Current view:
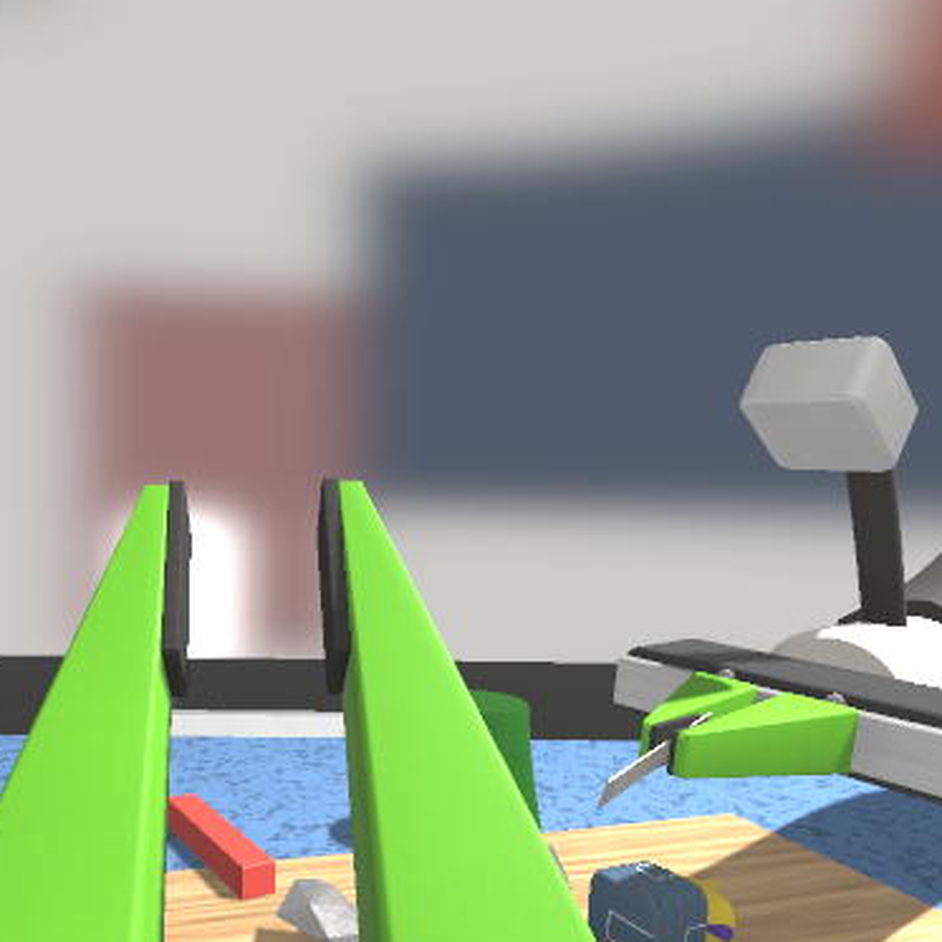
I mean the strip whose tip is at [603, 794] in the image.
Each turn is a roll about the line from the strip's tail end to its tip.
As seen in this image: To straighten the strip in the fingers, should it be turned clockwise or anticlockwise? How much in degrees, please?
Anticlockwise, 22.1 degrees

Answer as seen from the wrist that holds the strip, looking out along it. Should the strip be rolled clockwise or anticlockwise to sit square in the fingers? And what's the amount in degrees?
Clockwise, 22.1 degrees

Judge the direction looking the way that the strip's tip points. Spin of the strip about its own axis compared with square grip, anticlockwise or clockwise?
Anticlockwise

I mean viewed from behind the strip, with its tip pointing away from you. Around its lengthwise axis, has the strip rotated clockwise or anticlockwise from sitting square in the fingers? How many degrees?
Anticlockwise, 22.1 degrees
